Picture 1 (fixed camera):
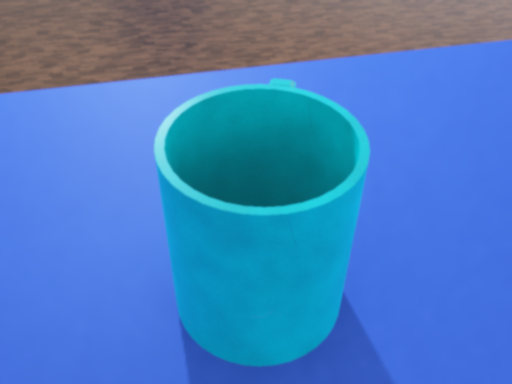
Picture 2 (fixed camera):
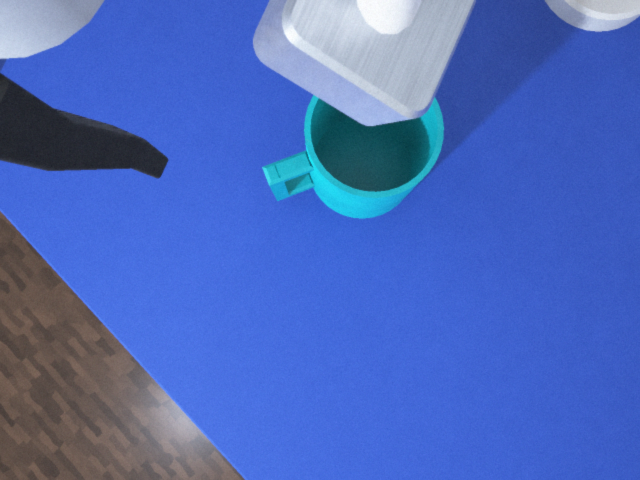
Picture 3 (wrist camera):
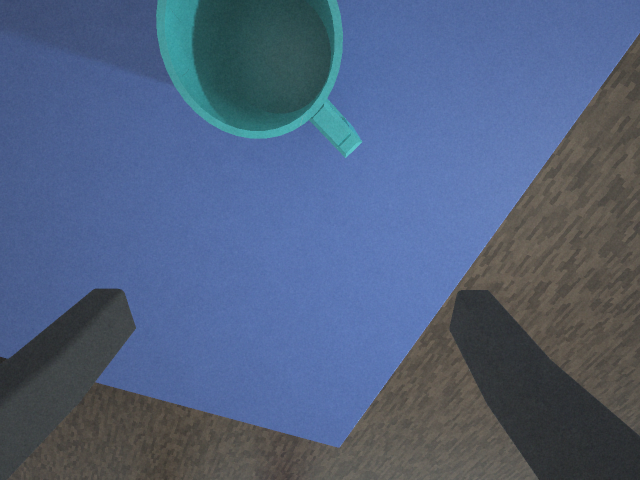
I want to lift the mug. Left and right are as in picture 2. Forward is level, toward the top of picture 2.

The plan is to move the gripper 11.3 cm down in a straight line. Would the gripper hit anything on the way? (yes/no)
no
